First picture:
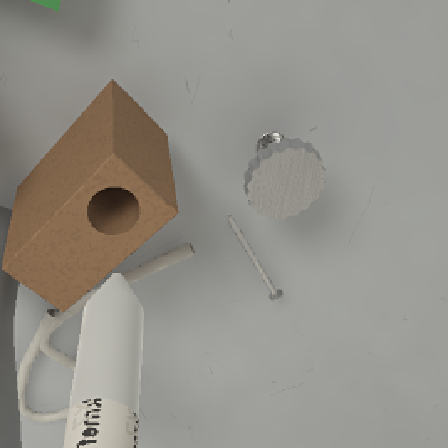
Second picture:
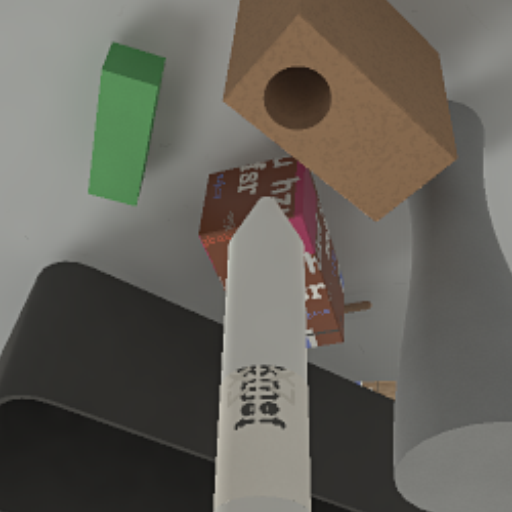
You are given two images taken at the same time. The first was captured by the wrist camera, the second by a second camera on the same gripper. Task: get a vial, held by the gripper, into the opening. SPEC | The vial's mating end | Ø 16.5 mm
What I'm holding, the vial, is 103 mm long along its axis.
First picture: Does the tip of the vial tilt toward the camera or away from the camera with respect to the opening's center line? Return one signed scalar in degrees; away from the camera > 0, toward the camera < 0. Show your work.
If it were straight, the vial would be seen about 37° from end-on
It's seen about 39° from end-on
Its back end leans 39 - 37 = 2° away from the camera, so its tip points toward the camera
So: -2
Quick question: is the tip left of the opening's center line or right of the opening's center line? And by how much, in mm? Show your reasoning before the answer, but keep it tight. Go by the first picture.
Tip at (117, 278), opening at (113, 211)
Gap along the axis ≈ 44.8 mm
Pushed straight in, it lands at (115, 196)
Its miss has a component of 2.5 px right
Scale that way ≈ 2.96 px/mm
Offset = 2.5 / 2.96 = 0.8 mm
So: 0.8 mm right
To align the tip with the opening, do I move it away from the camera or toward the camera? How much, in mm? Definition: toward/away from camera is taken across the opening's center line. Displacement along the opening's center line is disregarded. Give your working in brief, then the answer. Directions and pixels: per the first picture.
The first picture: tip at (117, 278), opening at (113, 211)
The second picture: tip at (267, 203), opening at (297, 99)
Let g be the gap along the axis, d the offset away from the first picture's camera, and s the offset to the right in the first picture
s ≈ 0.9 mm
In the first picture it looks 18.2 mm out along the axis: 0.51 g + 0.86 d = 18.2
In the second picture it looks -5.6 mm across the axis (right is positive): 0.99 d - 0.11 s = -5.6
Solving: g = 45.1 mm, d = -5.6 mm
So: 5.6 mm away
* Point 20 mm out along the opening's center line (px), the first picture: (113, 245)
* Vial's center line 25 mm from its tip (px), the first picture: (110, 341)
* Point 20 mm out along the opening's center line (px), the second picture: (295, 142)
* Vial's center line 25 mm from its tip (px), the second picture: (265, 286)
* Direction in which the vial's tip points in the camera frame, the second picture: [0.01, -0.83, 0.55]
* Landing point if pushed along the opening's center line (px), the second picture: (276, 97)
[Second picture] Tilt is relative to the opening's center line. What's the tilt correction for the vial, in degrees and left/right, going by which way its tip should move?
3° right
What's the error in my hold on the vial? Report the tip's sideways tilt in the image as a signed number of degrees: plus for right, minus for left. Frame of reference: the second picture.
-3°
